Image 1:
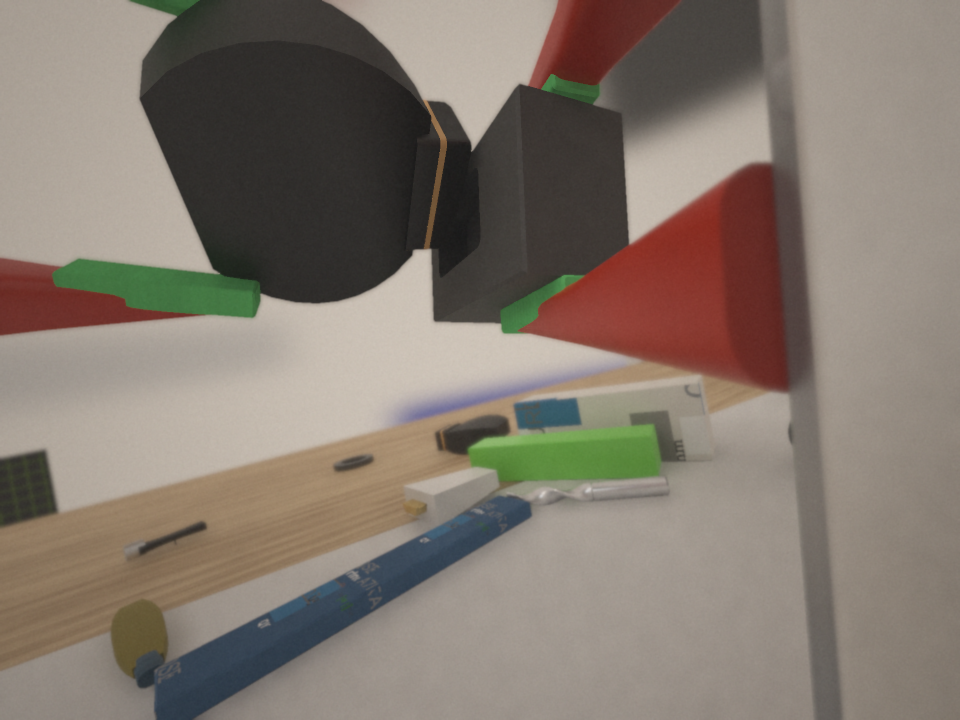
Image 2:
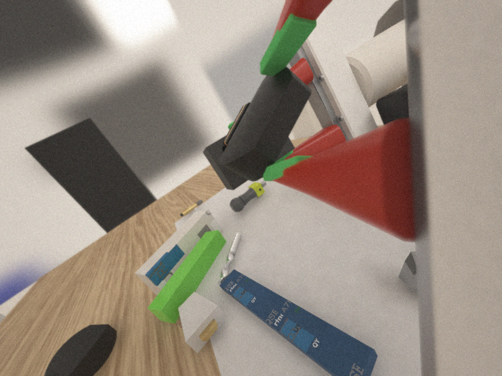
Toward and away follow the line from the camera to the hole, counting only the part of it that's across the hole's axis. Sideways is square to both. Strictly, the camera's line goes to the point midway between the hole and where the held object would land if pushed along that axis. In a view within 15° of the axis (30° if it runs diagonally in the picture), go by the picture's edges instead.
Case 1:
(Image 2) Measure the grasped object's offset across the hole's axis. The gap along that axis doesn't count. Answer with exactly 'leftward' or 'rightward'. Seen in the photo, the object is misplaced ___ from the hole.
leftward
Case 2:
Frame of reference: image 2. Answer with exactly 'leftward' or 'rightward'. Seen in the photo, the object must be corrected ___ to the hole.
rightward
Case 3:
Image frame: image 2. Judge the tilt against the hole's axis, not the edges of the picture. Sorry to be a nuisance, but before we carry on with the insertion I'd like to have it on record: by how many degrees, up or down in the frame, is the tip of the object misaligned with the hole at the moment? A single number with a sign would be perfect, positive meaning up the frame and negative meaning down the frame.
+8°
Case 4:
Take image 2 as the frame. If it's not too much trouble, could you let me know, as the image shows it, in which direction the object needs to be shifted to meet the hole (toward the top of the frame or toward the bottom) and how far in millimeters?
Toward the bottom of the frame, 11 mm
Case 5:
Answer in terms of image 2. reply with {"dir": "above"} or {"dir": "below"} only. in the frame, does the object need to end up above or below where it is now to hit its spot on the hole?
{"dir": "below"}
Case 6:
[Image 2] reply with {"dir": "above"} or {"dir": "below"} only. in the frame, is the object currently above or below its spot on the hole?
{"dir": "above"}
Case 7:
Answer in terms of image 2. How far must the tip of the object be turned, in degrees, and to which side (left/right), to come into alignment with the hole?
4 degrees, right
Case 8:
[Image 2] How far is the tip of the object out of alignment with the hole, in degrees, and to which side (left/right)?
4 degrees, left
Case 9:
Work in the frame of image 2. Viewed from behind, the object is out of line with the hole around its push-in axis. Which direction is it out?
Counterclockwise
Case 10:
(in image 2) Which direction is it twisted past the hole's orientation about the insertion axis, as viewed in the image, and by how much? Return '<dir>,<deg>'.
counterclockwise,29
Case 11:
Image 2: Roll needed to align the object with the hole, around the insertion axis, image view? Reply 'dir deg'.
cw 29
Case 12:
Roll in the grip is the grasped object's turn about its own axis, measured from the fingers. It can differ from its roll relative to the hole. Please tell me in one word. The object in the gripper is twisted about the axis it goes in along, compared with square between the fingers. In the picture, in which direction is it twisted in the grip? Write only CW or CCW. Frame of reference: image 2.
CW
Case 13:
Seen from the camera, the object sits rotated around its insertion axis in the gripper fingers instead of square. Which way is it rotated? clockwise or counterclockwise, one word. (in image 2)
clockwise
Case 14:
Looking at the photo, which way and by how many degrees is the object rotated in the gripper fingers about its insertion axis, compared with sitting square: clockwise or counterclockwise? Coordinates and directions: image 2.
clockwise, 28°
